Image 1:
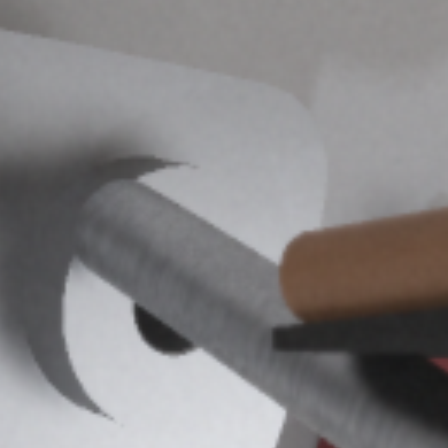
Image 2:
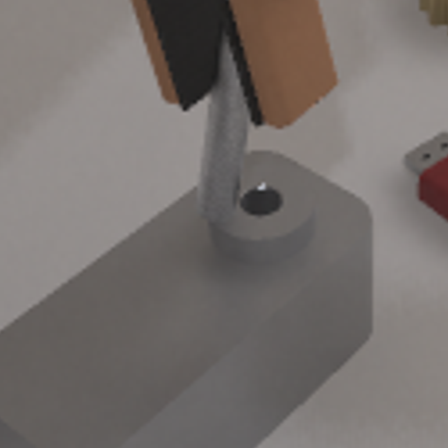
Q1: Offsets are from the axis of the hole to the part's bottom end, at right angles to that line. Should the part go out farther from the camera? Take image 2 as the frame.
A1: Yes
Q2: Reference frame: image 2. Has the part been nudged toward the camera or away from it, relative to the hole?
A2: Toward it
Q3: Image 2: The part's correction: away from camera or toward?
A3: Away from the camera.
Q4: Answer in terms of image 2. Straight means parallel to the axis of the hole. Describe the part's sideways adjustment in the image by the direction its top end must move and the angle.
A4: Left, 9°
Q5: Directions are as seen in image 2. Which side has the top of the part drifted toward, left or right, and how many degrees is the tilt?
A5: Right, 9°
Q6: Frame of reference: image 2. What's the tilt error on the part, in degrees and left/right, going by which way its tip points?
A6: 9° left
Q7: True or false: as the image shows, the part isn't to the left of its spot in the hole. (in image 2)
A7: False
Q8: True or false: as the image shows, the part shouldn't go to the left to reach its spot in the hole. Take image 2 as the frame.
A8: True
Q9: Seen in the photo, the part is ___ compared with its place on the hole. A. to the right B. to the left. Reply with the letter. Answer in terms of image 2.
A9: B
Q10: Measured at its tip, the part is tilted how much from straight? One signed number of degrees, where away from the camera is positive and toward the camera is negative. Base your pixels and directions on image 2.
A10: +7°
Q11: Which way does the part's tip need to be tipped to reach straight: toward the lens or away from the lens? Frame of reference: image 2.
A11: Toward the lens, by 7°.
